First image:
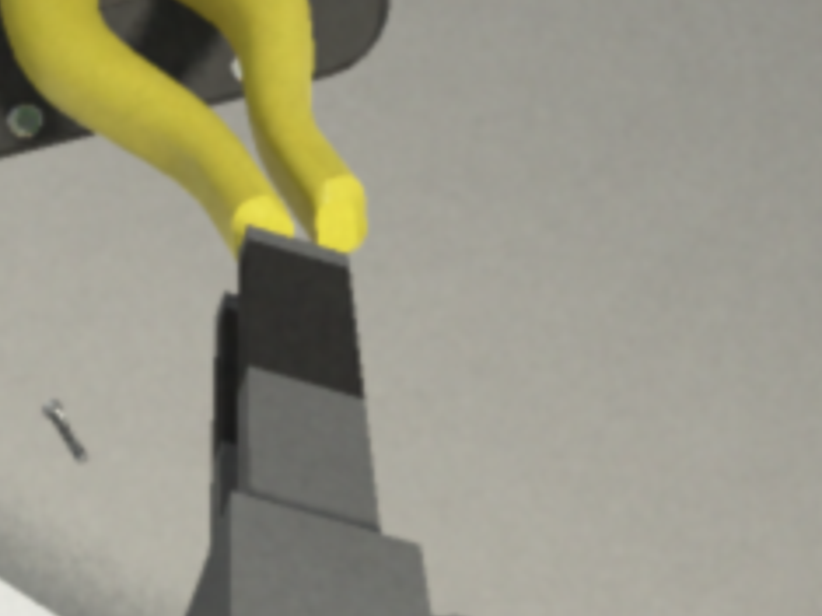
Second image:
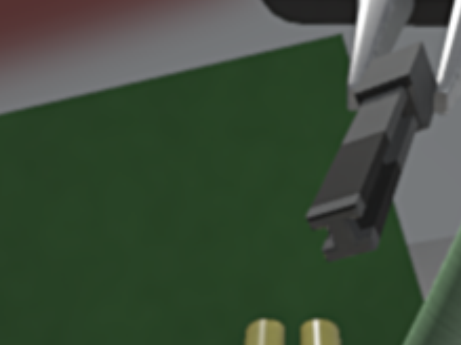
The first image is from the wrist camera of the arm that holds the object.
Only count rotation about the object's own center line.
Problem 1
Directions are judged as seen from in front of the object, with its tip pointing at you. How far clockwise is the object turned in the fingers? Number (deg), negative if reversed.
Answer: -23
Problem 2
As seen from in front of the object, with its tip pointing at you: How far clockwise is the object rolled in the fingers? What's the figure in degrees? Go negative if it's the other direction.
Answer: -23
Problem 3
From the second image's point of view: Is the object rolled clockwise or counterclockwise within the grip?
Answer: Counterclockwise
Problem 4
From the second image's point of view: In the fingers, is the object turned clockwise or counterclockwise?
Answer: Counterclockwise
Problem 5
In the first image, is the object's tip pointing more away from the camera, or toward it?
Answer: Away
